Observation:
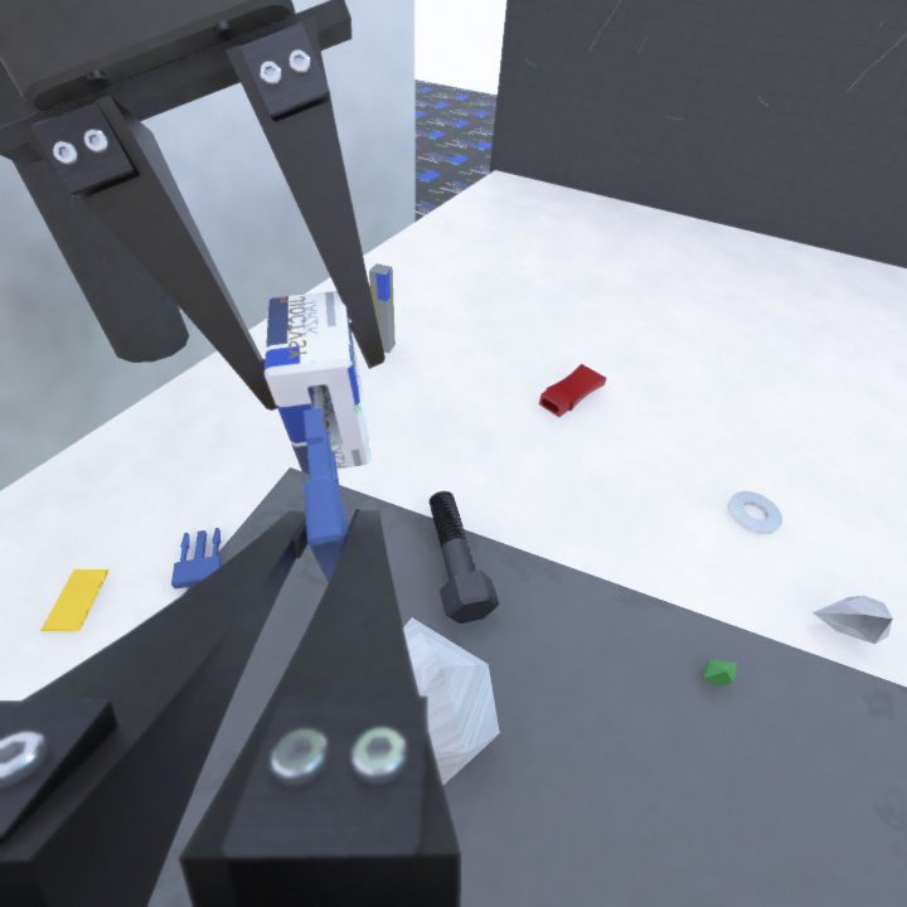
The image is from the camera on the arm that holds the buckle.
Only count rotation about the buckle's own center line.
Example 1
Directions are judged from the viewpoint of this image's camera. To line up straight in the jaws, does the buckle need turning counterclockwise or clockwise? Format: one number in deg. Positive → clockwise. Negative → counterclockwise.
-1
